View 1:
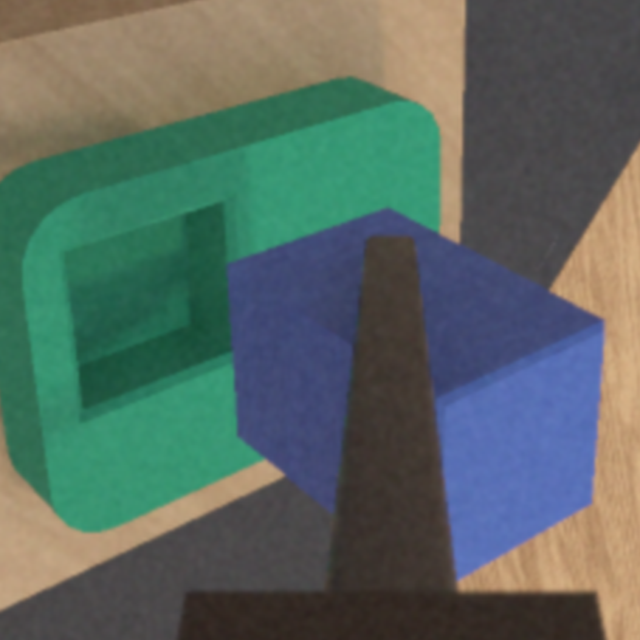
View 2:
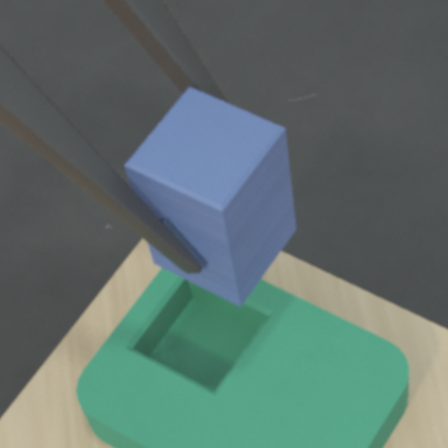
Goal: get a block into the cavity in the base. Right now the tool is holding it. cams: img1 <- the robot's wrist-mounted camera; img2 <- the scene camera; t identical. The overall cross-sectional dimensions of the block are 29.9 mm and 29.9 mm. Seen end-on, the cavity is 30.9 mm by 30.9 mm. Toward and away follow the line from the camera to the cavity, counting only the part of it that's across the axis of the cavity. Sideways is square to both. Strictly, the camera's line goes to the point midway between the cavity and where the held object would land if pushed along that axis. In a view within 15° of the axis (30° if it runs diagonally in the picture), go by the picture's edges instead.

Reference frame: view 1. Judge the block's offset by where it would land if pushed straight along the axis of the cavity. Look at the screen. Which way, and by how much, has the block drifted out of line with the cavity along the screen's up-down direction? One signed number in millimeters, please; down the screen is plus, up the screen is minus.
-12.8 mm
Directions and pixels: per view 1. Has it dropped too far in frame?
No
